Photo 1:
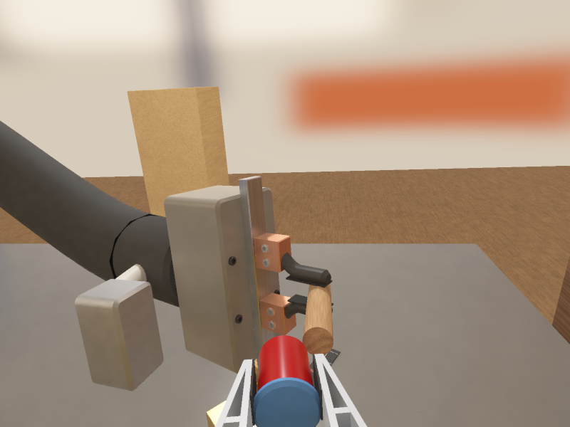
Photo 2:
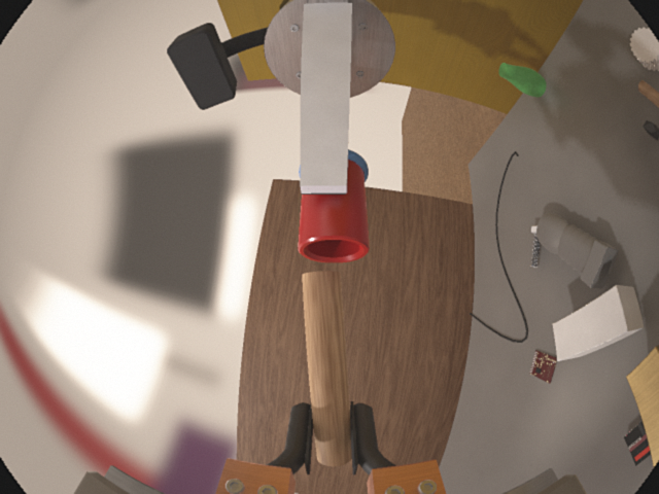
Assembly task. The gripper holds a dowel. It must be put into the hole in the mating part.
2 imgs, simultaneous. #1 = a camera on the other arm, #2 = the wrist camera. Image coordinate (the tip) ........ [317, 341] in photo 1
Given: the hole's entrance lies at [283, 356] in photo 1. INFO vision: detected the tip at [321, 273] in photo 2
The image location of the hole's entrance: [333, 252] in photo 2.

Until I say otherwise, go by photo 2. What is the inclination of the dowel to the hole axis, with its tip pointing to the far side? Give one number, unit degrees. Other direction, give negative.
-9
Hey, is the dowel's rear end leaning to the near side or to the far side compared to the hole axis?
far side
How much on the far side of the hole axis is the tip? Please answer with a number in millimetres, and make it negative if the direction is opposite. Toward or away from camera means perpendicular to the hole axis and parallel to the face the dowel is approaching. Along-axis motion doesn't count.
13.4
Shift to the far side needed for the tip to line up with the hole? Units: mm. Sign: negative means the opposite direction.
-13.4
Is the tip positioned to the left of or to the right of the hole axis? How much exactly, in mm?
left, 3.4 mm
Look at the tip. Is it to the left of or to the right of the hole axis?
left
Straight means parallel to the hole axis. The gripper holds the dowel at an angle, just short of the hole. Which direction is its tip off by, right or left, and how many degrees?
Left, 4 degrees
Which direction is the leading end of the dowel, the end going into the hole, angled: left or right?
left
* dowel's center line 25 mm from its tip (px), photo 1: [318, 312]
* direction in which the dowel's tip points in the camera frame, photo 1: [-0.11, 0.16, -0.98]
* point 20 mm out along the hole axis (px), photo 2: [333, 331]
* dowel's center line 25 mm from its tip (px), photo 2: [326, 355]
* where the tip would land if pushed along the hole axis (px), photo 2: [321, 268]
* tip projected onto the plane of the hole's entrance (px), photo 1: [318, 344]
